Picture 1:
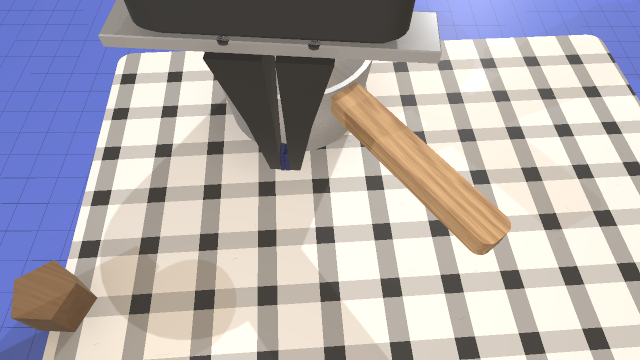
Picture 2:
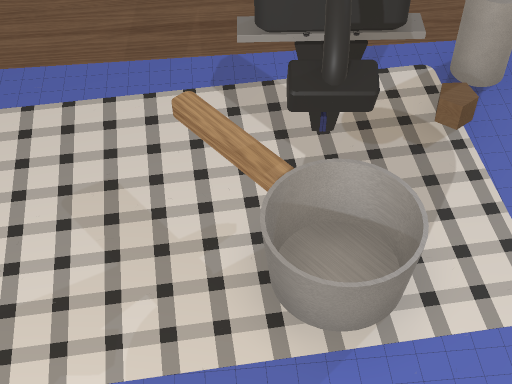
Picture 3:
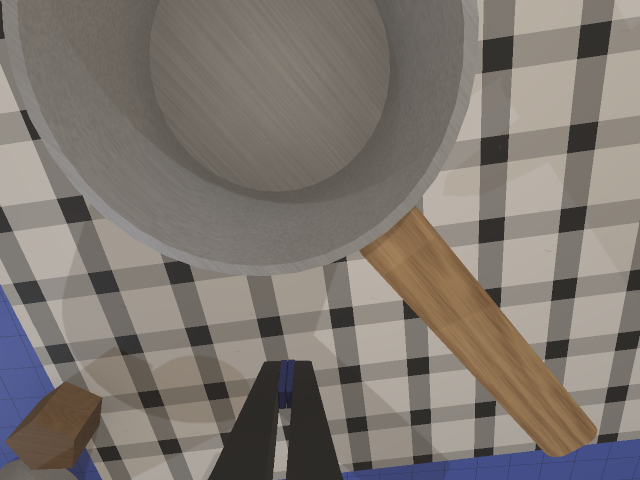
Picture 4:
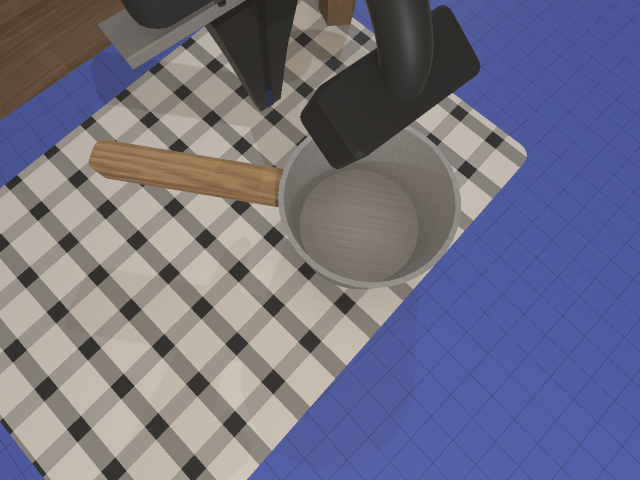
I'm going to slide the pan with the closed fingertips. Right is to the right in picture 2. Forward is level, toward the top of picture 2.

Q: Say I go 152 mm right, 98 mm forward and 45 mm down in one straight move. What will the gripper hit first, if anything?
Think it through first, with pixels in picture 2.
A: Path of the gripper's tip: [322, 128] to [476, 91]
Height above the table: 56 mm to 11 mm
After 125 mm, a finger hits the pentagonal wooden block at [440, 98].
Answer: The pentagonal wooden block
